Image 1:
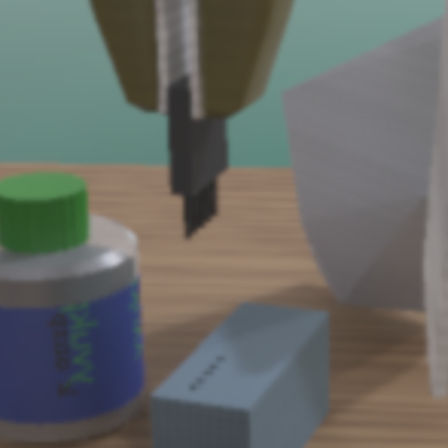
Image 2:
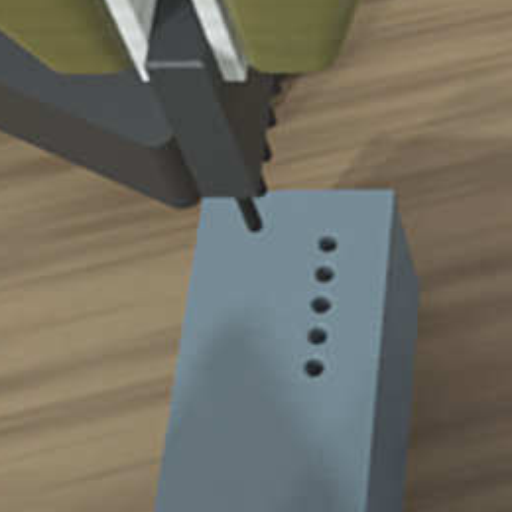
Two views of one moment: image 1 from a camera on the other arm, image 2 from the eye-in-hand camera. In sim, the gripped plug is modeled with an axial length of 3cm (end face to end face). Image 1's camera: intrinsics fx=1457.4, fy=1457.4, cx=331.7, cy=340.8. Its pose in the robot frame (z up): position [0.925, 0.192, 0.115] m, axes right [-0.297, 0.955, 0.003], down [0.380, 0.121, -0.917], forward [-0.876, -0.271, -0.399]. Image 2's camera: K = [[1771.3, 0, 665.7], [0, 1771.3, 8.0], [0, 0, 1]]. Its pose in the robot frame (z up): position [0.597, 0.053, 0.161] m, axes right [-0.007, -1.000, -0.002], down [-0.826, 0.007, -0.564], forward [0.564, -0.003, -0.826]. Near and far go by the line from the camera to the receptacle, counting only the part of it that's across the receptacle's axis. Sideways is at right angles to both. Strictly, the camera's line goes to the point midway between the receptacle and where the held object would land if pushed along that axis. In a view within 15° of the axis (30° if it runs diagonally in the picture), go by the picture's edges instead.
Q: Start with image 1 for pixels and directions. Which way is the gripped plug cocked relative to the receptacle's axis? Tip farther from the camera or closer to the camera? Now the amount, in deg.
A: 0°
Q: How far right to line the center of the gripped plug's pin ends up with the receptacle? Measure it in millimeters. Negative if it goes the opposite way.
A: 0.0
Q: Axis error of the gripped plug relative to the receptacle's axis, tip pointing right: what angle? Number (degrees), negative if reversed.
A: 0
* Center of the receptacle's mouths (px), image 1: [206, 372]
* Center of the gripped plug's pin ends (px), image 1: [201, 227]
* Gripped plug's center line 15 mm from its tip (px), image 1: [199, 152]
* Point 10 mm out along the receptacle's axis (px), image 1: [205, 327]
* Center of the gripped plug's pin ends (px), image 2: [265, 156]
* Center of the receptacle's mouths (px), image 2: [321, 303]
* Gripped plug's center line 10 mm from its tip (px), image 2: [242, 97]
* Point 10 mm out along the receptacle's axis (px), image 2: [305, 260]
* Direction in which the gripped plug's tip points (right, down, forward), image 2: [0.00, 0.56, 0.83]
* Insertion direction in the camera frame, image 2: [0.00, 0.56, 0.83]
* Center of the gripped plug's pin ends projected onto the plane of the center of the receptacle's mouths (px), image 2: [321, 303]
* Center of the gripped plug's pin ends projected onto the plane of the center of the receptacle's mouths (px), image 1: [206, 372]
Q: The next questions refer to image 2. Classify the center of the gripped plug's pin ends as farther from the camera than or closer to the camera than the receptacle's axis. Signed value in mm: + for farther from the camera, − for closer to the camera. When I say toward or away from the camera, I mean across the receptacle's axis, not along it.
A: 0.0
